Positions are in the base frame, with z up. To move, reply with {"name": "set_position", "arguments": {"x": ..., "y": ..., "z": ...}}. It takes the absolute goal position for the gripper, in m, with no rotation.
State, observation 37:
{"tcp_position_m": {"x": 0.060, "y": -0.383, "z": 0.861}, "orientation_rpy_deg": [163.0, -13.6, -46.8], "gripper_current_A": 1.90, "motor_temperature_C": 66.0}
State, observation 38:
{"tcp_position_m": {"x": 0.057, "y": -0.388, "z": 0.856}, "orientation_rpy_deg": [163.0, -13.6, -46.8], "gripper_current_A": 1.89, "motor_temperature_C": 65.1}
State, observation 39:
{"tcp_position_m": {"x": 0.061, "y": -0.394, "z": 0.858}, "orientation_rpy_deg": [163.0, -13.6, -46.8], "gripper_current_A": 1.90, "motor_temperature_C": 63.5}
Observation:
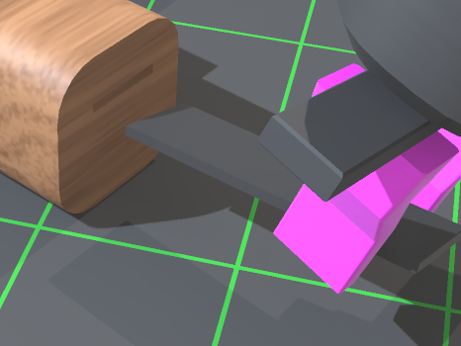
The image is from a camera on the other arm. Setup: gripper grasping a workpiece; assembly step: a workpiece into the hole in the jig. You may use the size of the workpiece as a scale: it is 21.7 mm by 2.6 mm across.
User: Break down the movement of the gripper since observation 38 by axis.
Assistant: {"x": 0.004, "y": -0.006, "z": 0.002}
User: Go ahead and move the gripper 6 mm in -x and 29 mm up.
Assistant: {"name": "set_position", "arguments": {"x": 0.055, "y": -0.394, "z": 0.887}}
